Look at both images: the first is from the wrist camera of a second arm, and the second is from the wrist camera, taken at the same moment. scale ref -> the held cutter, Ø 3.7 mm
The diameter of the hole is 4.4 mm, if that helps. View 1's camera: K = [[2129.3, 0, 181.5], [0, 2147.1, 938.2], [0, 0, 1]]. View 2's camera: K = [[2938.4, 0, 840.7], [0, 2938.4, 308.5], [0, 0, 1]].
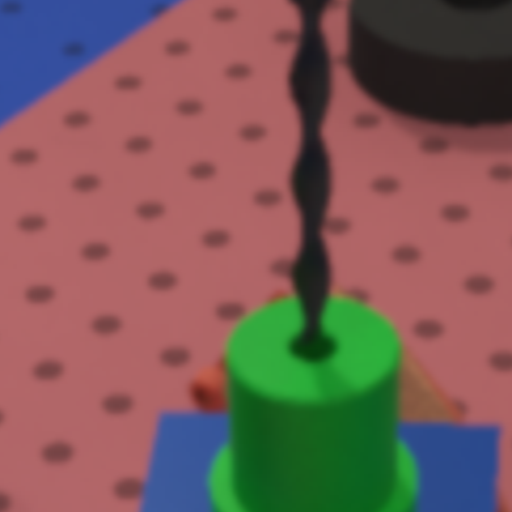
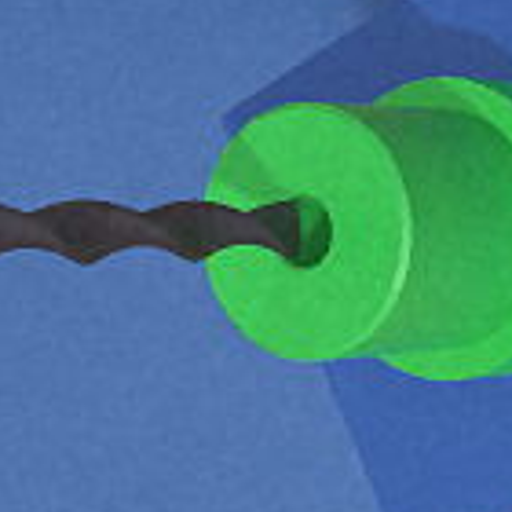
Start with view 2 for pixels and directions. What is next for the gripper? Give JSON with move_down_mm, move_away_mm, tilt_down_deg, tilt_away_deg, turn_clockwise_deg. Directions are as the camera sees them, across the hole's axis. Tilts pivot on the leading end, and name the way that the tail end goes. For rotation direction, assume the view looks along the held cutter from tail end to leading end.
{"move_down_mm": 0.1, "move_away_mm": 0.2, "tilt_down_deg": 0, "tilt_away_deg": 0, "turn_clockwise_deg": 0}
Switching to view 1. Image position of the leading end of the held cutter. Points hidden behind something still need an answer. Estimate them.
(310,334)
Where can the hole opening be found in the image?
(313,345)
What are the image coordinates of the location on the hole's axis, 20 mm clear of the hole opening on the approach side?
(313,141)
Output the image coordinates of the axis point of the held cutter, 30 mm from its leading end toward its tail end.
(310,11)
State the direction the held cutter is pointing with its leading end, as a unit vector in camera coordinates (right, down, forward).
[0.05, 0.61, 0.79]
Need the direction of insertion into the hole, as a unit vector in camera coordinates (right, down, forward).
[0.05, 0.62, 0.78]
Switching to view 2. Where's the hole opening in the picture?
(300,231)
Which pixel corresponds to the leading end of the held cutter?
(290,230)
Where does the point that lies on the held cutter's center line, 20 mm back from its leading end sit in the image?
(62,233)
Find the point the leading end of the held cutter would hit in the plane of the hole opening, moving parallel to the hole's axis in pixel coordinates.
(302,230)
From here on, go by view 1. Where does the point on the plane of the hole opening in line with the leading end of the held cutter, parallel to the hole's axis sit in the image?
(310,345)
